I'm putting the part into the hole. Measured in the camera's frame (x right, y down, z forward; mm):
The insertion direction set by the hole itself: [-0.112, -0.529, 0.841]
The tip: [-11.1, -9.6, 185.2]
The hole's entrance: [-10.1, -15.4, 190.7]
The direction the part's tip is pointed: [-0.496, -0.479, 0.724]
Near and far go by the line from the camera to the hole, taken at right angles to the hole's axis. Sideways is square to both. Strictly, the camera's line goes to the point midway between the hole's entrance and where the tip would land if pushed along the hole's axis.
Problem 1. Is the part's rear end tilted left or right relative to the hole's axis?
right

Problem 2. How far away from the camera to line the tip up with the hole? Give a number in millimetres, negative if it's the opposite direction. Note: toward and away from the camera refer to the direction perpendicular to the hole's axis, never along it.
-1.8

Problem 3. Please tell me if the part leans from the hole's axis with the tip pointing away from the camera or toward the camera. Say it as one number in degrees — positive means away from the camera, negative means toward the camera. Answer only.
-3

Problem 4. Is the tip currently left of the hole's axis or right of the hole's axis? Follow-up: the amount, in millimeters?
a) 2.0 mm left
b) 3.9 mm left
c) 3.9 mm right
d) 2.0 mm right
a
